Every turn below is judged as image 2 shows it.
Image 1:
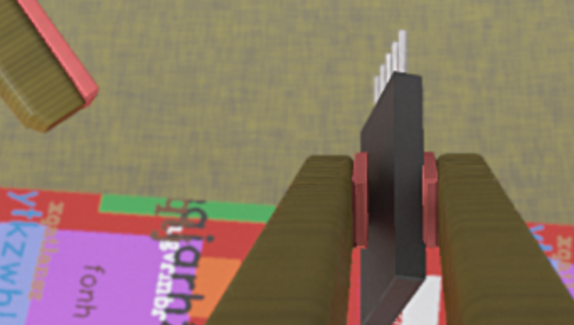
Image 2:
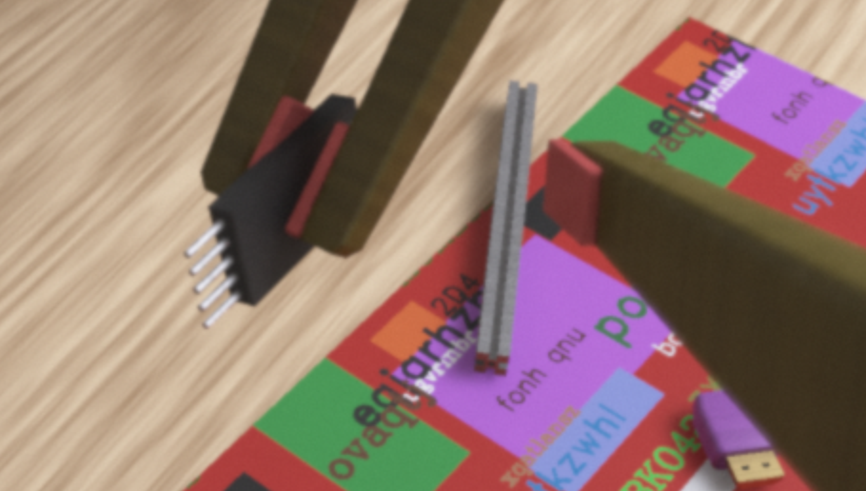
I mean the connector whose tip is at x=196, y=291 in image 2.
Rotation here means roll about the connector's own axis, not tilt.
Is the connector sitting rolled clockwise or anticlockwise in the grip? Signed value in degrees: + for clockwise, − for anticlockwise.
-18
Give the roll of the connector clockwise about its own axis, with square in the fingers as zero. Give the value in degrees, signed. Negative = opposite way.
-18
